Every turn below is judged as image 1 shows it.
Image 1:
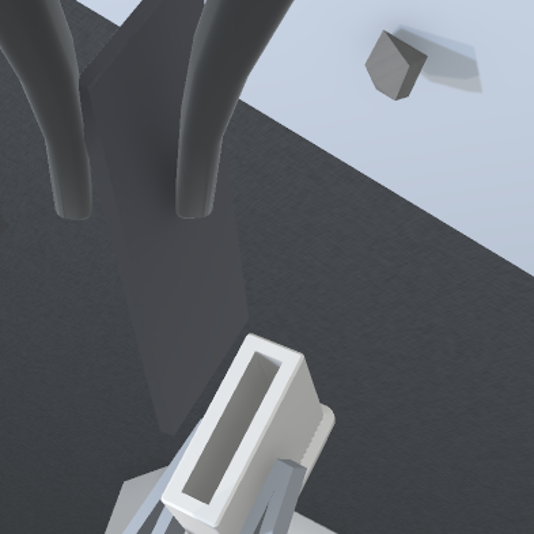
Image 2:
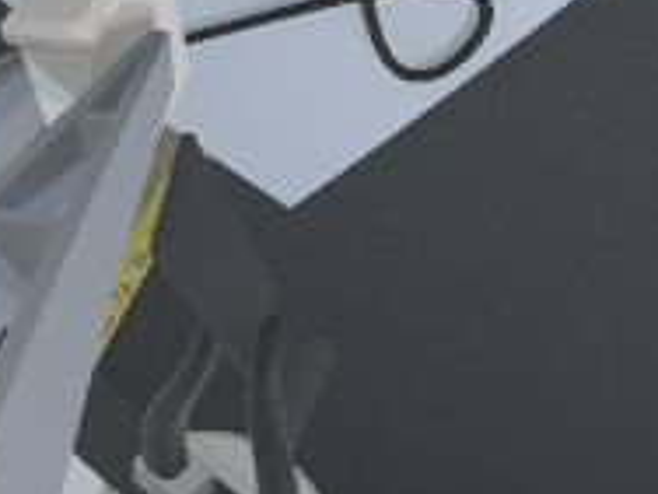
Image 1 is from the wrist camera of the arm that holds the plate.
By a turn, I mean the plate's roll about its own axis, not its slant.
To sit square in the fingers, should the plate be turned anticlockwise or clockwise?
anticlockwise

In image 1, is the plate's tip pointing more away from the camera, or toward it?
away

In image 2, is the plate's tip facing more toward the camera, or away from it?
toward

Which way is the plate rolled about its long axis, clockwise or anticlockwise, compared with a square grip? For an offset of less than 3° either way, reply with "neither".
clockwise
